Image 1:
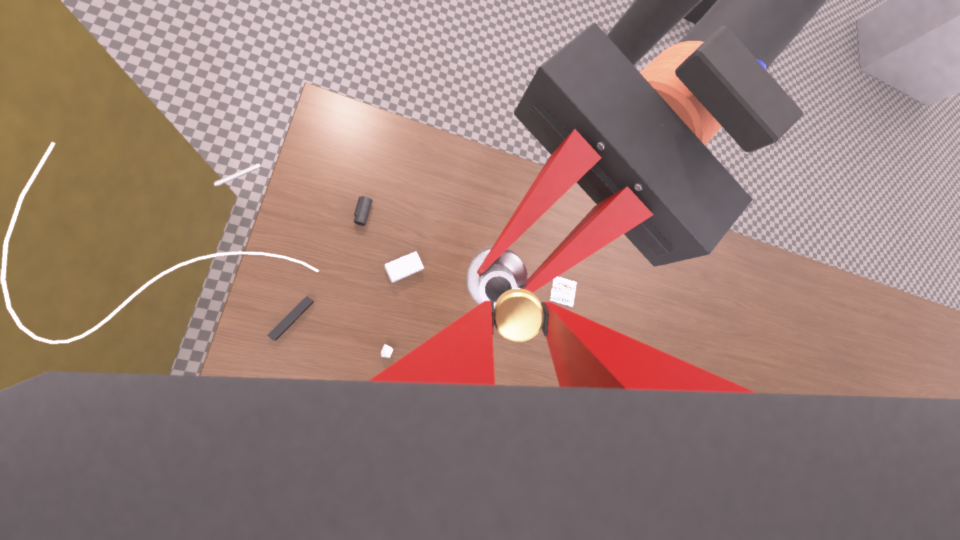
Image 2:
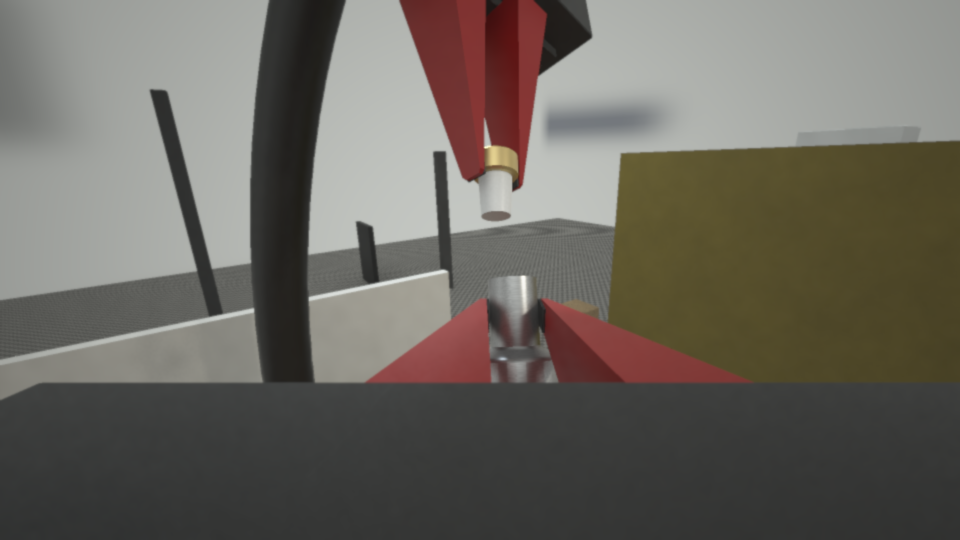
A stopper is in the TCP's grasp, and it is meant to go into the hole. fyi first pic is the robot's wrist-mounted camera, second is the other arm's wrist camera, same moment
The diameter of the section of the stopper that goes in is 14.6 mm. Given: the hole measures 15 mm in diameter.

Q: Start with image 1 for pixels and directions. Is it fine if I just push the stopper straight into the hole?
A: No. Swing the stopper's tail end 3° right, pivoting on its tip. Move the stopper 8.3 mm left. Then guide it straight in.
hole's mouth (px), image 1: (498, 289)
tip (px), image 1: (517, 301)
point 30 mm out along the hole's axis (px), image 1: (499, 301)
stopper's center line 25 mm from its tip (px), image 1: (518, 316)
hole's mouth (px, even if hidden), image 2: (511, 279)
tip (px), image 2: (496, 216)
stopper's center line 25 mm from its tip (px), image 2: (494, 163)
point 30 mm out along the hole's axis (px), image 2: (508, 213)
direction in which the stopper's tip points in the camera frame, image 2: [0.01, 0.98, -0.22]
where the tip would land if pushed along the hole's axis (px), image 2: (498, 278)
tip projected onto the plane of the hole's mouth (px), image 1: (513, 290)
